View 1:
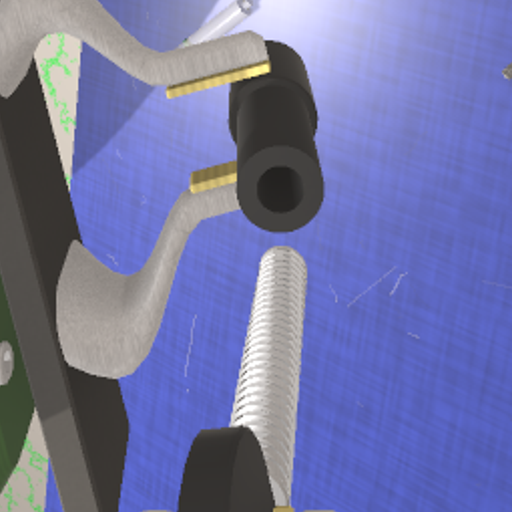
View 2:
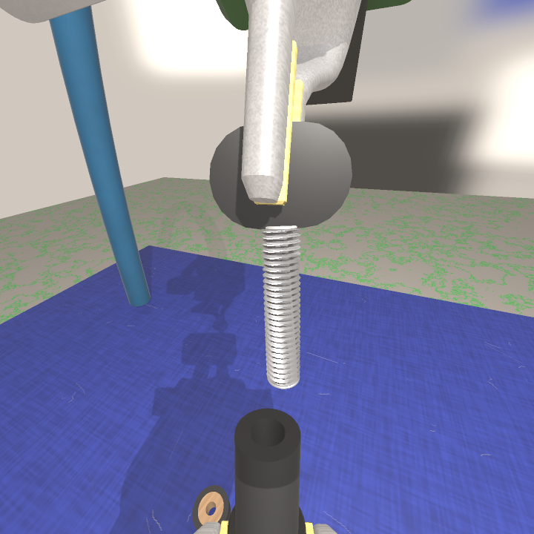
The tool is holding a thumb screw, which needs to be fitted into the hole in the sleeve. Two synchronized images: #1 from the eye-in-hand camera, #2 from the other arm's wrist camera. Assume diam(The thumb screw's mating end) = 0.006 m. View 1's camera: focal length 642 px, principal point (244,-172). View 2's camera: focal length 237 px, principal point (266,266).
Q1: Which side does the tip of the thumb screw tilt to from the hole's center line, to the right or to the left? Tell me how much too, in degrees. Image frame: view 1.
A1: Right, 9 degrees
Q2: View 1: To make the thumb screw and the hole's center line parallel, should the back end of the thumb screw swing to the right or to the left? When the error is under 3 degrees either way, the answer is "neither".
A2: Right
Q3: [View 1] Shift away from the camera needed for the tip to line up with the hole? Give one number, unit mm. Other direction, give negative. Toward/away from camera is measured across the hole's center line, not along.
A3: -3
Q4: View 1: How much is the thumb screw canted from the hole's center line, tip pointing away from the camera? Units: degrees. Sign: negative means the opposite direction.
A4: 1
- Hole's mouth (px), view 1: (280,189)
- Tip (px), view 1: (283,267)
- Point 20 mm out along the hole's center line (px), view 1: (291,297)
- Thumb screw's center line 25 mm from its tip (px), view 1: (256,477)
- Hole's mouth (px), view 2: (267,431)
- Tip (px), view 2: (283,377)
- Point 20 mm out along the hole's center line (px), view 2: (268,328)
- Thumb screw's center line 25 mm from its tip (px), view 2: (280,237)
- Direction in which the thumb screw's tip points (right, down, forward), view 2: [0.03, 0.96, 0.26]
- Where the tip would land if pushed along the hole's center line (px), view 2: (282,436)
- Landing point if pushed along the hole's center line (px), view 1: (278,209)
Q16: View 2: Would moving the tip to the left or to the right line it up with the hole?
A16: Left
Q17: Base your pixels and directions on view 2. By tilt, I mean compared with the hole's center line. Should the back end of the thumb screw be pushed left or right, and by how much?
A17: Right, 2°
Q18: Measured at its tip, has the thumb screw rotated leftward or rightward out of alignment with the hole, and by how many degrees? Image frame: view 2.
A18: Rightward, 2°
